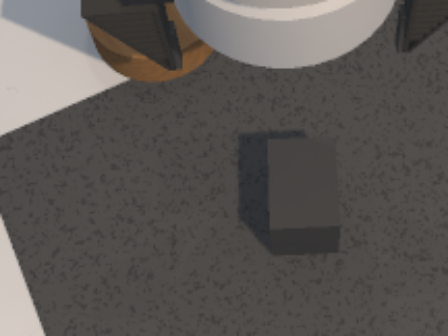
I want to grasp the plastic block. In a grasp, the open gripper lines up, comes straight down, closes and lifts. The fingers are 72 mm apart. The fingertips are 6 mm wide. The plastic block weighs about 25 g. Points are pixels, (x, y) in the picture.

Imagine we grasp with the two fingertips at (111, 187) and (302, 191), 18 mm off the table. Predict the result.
A finger hits the plastic block on the way in.
